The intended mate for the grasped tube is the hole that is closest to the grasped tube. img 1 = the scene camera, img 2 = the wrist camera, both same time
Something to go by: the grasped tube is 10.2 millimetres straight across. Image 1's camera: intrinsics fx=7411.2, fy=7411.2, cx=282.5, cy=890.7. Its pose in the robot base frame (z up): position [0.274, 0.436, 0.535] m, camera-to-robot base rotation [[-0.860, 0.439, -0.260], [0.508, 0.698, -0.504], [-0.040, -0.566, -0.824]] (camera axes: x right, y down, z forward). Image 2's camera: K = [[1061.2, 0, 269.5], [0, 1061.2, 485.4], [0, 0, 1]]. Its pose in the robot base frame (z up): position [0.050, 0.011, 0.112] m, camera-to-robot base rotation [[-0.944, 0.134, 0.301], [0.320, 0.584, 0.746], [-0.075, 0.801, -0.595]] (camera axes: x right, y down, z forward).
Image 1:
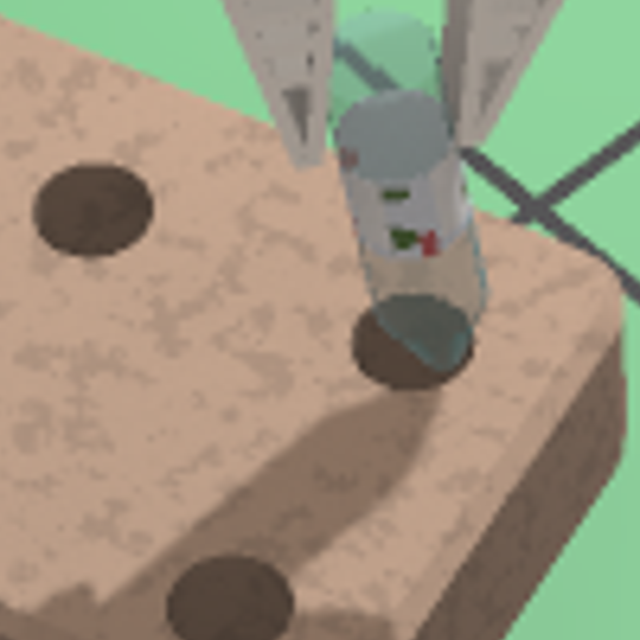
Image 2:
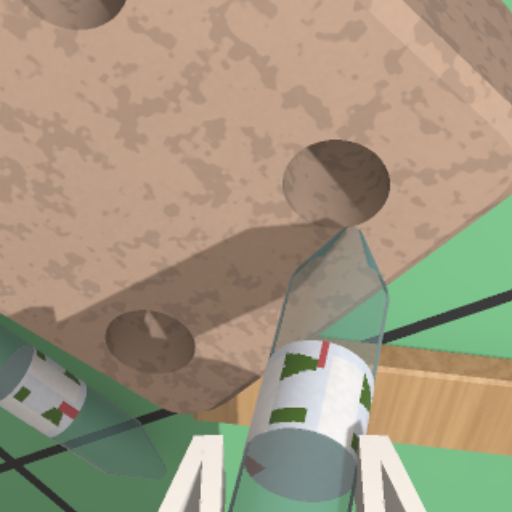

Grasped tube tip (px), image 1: (444,360)
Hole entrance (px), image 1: (412,342)
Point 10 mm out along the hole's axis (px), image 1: (409,270)
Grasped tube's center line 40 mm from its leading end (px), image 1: (380,70)
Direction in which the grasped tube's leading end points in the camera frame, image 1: [0.15, 0.55, 0.82]
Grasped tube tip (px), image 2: (351,236)
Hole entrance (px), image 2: (336,185)
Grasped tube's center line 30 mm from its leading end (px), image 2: (302,454)
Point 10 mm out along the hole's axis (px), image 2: (332,250)
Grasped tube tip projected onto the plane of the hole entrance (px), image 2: (352,221)
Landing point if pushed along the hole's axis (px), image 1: (444,376)
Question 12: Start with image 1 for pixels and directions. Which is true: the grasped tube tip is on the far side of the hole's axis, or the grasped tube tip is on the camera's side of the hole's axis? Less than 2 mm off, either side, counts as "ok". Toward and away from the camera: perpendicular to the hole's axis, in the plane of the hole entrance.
Camera's side
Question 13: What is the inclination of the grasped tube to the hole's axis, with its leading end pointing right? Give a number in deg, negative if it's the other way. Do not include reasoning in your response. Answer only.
+6
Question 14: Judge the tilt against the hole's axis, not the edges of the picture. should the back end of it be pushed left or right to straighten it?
right
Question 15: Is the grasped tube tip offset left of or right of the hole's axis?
Right
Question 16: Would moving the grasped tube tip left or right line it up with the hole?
Left
